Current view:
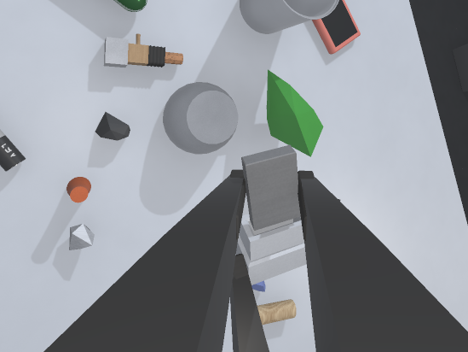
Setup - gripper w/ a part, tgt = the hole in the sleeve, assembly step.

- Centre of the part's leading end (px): (275, 219)
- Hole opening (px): (275, 219)
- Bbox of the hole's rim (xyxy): [248, 205, 302, 233]
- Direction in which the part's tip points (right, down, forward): [0.08, 0.90, 0.42]
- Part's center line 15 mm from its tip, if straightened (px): (276, 189)
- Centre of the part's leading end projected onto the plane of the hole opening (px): (275, 223)
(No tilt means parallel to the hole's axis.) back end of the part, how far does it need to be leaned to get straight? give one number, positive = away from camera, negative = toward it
-5.0°
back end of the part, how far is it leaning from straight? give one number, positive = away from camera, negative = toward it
+5.0°
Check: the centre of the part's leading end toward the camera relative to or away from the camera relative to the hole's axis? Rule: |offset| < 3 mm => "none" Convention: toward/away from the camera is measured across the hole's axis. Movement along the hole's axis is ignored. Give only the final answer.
none
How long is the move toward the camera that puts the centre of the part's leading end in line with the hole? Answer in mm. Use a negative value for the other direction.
-2.3
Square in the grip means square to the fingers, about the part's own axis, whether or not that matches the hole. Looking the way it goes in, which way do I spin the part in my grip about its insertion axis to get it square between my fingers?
Clockwise
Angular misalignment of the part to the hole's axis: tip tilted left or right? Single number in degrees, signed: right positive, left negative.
5.6
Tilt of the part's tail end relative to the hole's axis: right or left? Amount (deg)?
Left, 5.6°
